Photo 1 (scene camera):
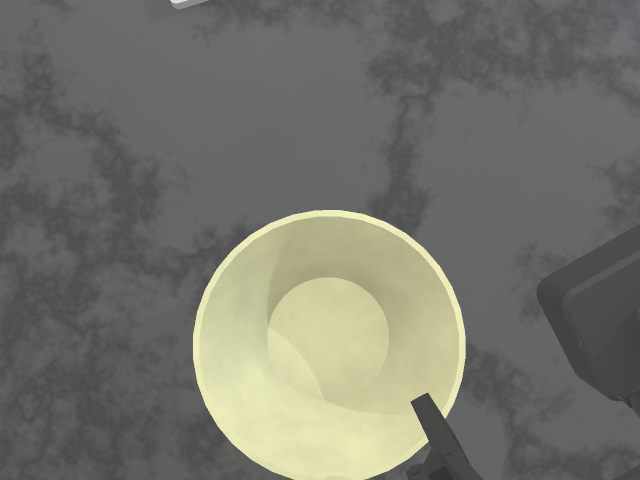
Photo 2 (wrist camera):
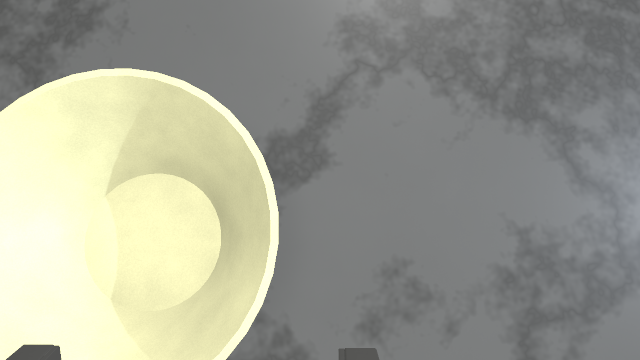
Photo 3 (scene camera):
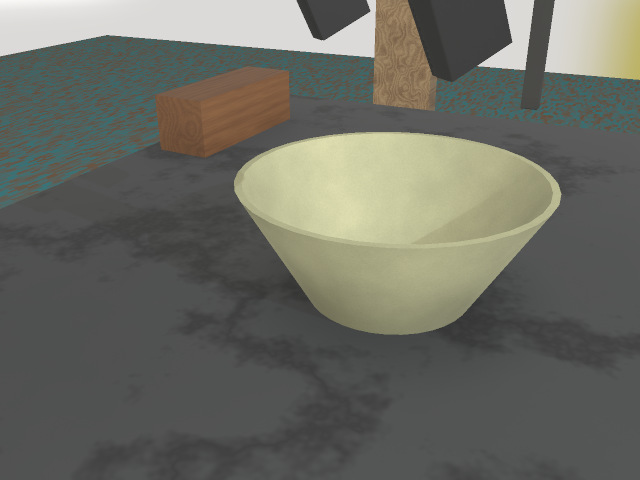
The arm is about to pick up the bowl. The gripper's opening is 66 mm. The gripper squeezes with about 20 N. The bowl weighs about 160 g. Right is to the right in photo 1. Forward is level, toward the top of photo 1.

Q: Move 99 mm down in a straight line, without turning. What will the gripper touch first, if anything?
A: The bowl
